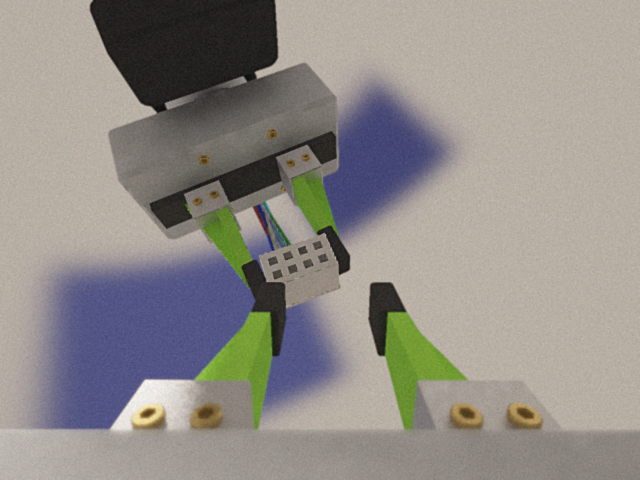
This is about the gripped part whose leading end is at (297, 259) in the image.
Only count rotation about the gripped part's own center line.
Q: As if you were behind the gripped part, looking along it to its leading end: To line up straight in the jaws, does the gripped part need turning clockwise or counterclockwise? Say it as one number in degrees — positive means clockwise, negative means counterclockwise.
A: 6
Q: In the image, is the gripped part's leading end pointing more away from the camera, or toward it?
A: toward
